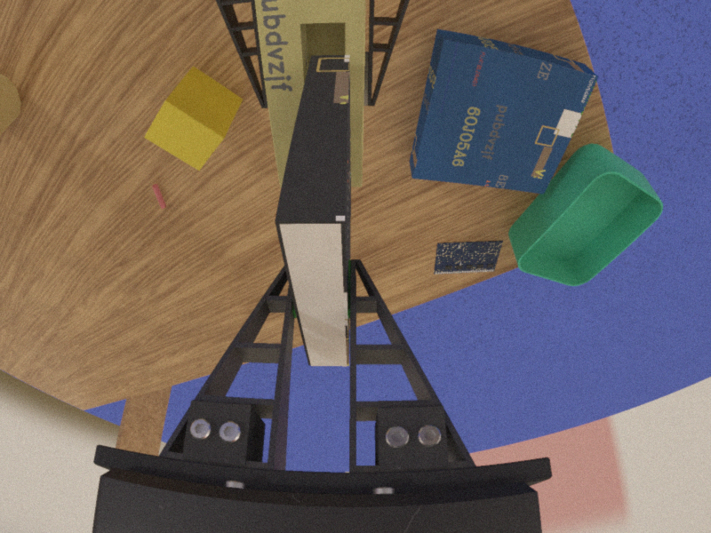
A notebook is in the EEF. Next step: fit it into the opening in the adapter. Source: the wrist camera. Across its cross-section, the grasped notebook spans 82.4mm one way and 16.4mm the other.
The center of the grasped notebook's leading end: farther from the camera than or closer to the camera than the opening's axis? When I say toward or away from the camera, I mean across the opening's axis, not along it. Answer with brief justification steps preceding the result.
Leading end at [333, 133], opening at [325, 107]
Gap along the axis ≈ 4.1 mm
Pushed straight in, it lands at [333, 128]
Its miss has a component of 20.7 px farther from the camera
Scale that way ≈ 1.75 px/mm
Offset = 20.7 / 1.75 = 11.8 mm
So: farther
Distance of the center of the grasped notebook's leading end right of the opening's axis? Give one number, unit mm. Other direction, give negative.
4.9
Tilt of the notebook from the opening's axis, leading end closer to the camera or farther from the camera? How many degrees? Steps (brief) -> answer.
Leading end at [333, 133]
50 mm back along its center line: [328, 202]
If it were straight, that would be at [328, 200]
The difference has a component of 1.7 px farther from the camera
At about 1.89 px/mm, that's 1.7 / 1.89 = 0.9 mm
Its tail end leans asin(0.9 / 50) = 1° that way, so its leading end points closer to the camera
So: closer, 1 degree
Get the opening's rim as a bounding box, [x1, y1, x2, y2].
[300, 22, 346, 176]
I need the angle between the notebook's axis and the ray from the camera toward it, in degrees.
33 degrees
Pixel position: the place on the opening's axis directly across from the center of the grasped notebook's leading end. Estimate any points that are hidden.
[325, 111]
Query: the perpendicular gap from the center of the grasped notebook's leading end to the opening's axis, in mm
12.8 mm
